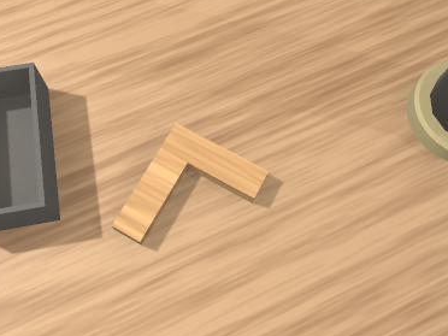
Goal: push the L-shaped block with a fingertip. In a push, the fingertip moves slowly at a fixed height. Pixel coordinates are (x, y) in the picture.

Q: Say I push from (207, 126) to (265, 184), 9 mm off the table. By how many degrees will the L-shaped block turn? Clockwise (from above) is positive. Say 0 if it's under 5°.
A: 10
